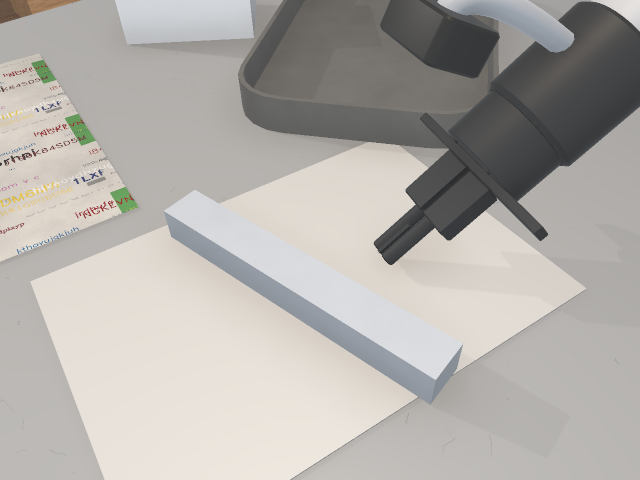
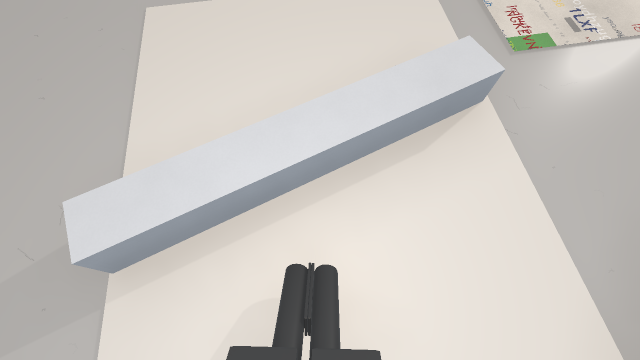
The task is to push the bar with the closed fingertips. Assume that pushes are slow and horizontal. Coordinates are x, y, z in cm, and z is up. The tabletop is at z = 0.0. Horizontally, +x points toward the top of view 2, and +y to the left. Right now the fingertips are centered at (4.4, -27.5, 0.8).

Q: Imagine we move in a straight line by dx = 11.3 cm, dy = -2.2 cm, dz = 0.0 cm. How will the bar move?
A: It slides, and turns counterclockwise by about 20° (seen from above).

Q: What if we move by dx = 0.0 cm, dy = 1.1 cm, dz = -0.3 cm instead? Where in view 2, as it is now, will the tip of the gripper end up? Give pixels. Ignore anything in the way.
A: (285, 272)
